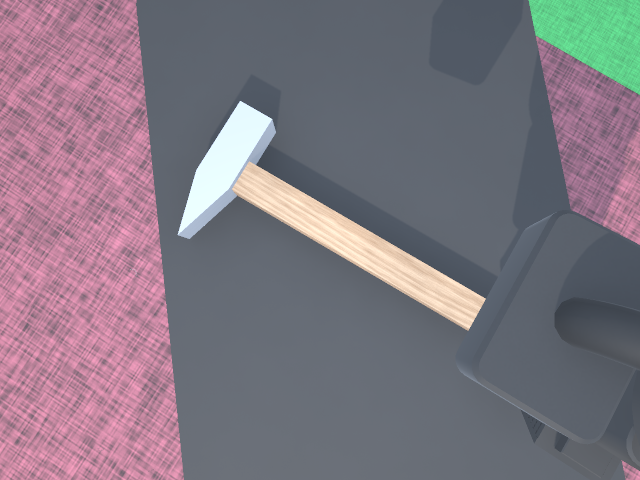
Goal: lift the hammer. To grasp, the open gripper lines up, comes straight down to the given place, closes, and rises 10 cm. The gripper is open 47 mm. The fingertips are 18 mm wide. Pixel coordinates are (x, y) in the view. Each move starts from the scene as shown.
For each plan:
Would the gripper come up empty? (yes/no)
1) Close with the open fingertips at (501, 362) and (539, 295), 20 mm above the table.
yes
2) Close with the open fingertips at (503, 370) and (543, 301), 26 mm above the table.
yes
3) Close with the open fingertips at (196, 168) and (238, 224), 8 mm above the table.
no
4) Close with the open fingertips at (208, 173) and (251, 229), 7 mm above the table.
yes
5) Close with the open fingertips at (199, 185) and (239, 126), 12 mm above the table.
yes
